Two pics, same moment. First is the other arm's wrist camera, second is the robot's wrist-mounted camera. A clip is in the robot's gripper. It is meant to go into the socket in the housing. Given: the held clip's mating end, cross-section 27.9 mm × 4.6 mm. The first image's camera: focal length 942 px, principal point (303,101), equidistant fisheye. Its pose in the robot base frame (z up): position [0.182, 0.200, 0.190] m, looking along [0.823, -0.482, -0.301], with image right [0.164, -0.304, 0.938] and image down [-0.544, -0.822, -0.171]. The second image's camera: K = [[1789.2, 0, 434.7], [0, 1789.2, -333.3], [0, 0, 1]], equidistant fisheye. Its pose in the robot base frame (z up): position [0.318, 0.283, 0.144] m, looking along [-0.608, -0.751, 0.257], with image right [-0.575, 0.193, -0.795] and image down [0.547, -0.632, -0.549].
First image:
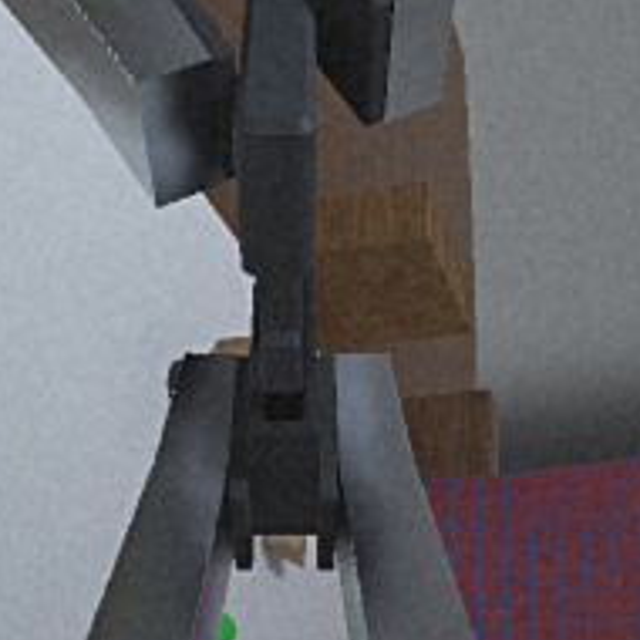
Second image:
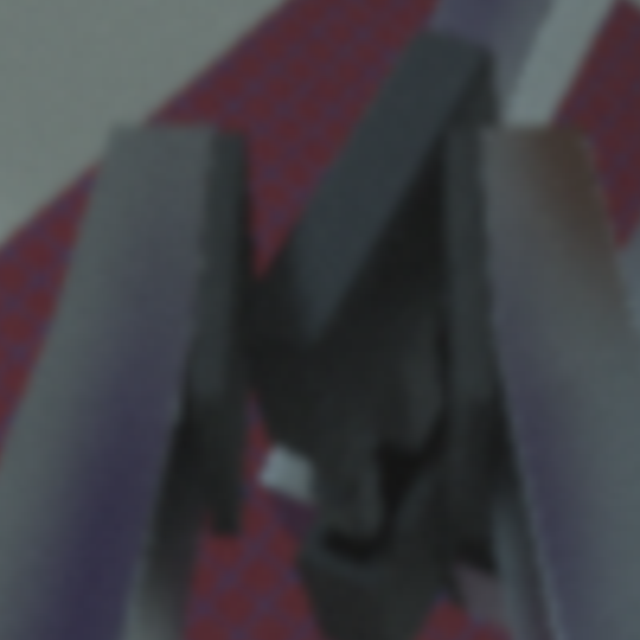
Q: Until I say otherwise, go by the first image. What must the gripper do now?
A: It's lined up and straight, so push it straight in.
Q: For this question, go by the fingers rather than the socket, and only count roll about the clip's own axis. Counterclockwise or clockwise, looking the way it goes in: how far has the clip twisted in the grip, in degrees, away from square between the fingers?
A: clockwise, 27 degrees
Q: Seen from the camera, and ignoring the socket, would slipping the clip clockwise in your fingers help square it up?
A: No
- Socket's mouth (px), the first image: (283,333)
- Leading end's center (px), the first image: (283,315)
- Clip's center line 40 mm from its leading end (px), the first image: (278,41)
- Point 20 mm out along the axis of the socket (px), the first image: (281,216)
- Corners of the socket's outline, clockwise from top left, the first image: (267,258), (303,258), (304,420), (260,420)
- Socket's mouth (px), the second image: (411,435)
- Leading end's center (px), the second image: (407,422)
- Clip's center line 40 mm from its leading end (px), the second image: (370,187)
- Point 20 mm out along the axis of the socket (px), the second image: (394,335)
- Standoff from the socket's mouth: 3.3 mm
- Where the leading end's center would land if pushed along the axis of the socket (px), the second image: (410,437)
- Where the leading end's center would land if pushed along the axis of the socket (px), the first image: (283,332)
